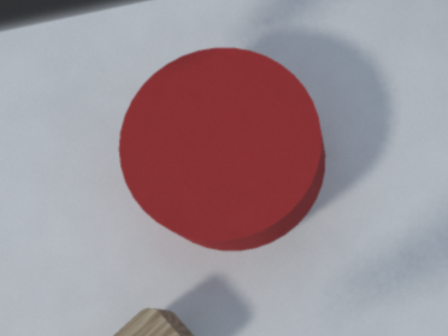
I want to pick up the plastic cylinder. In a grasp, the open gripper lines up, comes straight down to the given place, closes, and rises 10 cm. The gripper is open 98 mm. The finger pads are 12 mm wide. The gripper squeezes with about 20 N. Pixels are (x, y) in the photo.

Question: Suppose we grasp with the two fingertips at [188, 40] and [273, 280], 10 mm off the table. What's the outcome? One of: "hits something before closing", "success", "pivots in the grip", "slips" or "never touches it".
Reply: success
